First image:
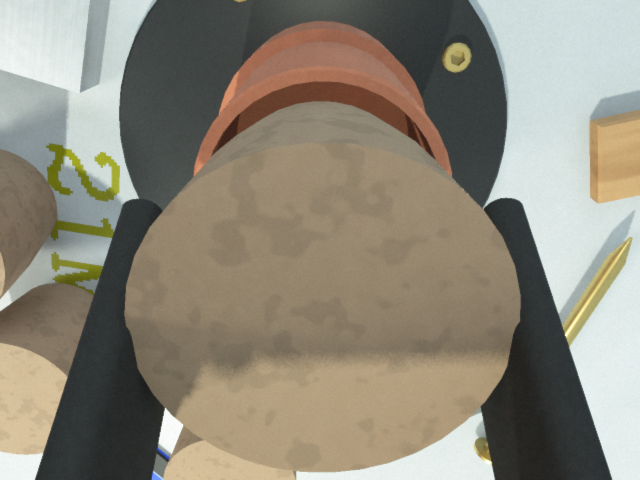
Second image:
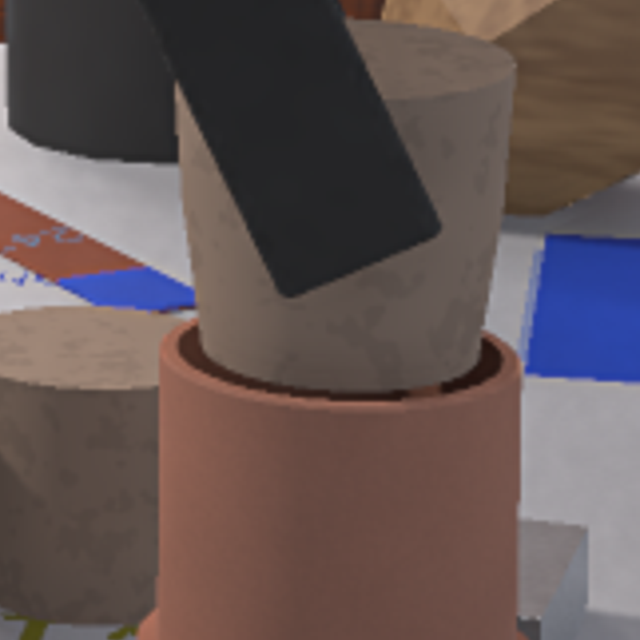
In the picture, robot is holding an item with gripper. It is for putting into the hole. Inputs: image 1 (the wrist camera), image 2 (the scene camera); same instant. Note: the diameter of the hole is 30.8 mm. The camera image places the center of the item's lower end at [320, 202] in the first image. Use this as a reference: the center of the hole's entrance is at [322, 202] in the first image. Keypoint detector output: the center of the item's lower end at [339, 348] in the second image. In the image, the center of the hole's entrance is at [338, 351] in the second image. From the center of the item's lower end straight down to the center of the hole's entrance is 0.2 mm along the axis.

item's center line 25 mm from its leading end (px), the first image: [322, 307]
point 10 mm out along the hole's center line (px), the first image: [322, 234]
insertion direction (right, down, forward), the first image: [0.00, -0.44, 0.90]
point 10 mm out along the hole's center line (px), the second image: [339, 251]
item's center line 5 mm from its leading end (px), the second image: [339, 298]
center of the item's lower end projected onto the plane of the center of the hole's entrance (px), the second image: [339, 350]
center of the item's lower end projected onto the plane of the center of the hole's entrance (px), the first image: [320, 201]
